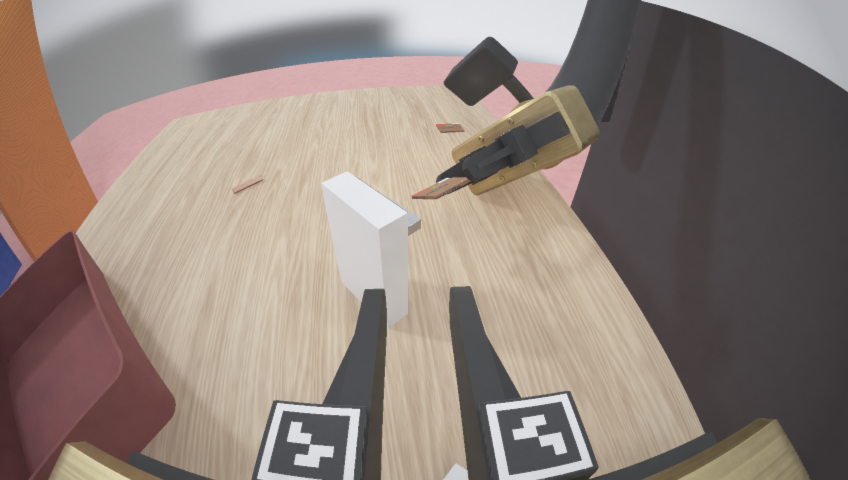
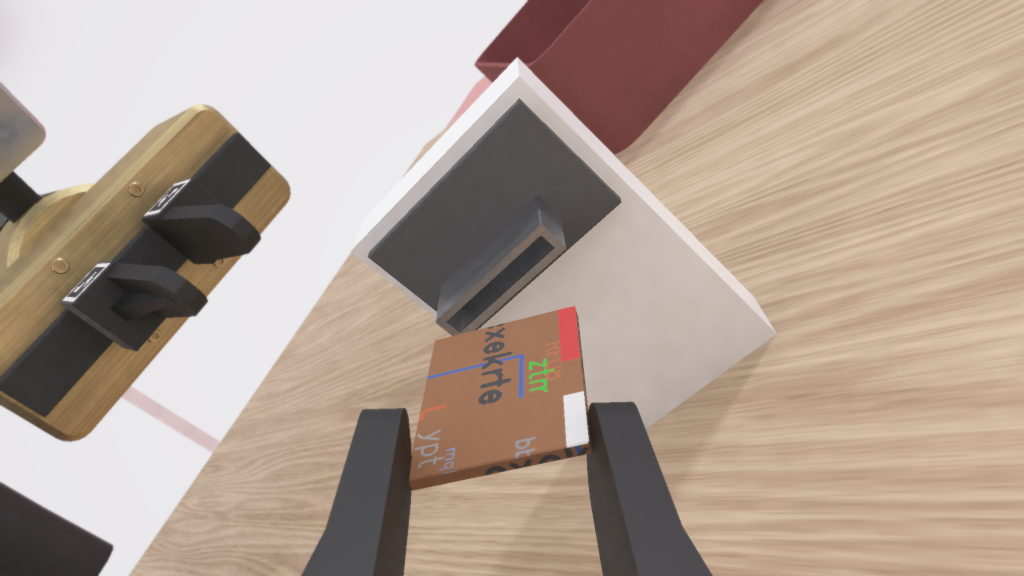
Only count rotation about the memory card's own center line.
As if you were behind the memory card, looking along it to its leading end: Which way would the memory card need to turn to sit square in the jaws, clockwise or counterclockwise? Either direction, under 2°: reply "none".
Clockwise
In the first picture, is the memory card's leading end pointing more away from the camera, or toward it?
Toward
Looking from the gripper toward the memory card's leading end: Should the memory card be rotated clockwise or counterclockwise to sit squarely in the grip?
Clockwise
